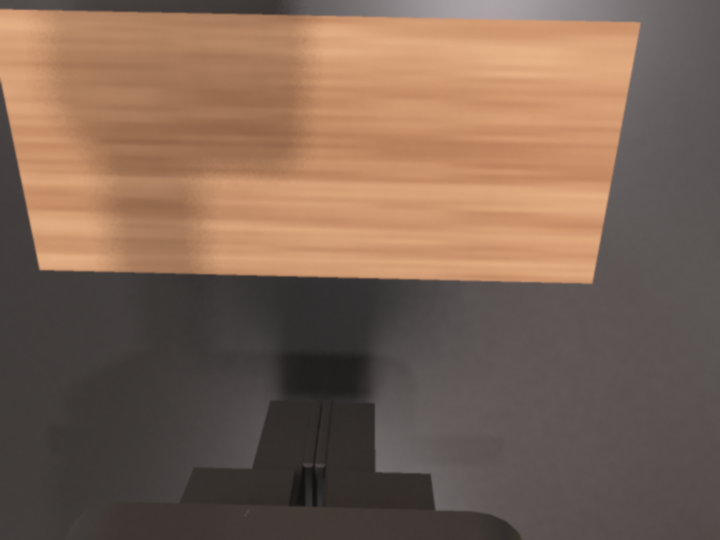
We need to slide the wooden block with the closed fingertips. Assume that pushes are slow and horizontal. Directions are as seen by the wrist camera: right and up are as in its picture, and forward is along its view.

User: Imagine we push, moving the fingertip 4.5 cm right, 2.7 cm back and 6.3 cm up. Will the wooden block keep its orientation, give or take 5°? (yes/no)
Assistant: no

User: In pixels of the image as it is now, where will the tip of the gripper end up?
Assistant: [531, 169]

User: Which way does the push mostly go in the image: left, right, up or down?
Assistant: up

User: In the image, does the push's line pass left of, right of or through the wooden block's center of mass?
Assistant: Right of it
